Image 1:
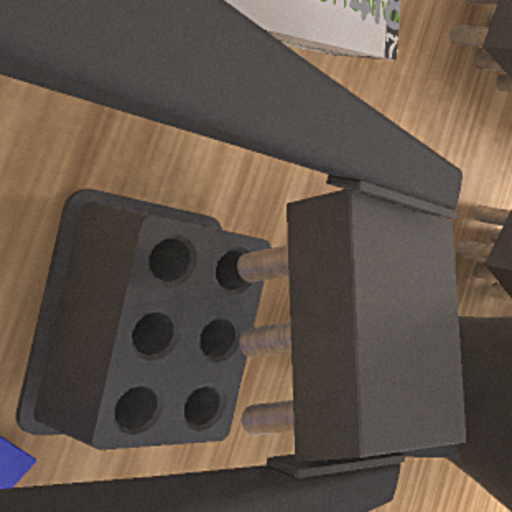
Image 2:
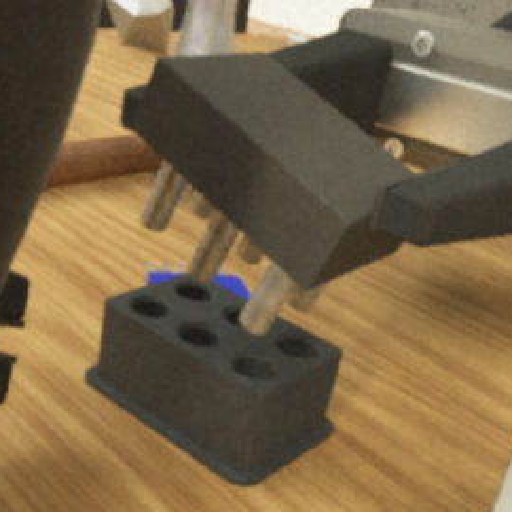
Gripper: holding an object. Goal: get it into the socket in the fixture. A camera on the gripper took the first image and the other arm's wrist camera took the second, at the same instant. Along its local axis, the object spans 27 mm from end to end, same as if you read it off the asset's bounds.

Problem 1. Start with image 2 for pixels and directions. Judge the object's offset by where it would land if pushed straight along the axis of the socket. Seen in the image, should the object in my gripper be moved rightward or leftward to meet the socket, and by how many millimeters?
Rightward, 1.6 mm
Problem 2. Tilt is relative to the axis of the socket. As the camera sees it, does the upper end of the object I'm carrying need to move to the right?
No
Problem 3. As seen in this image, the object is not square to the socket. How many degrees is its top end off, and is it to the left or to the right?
15 degrees, to the right
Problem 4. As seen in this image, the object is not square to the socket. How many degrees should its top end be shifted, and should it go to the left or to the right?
15 degrees, to the left
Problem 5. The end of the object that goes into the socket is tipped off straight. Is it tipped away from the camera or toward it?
away
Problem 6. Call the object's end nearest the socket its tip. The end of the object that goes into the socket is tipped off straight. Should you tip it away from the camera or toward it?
toward
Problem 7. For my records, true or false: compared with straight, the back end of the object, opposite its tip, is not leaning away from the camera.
True
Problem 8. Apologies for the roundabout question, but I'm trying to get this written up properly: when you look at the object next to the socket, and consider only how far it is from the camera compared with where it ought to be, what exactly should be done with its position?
Move it farther from the camera
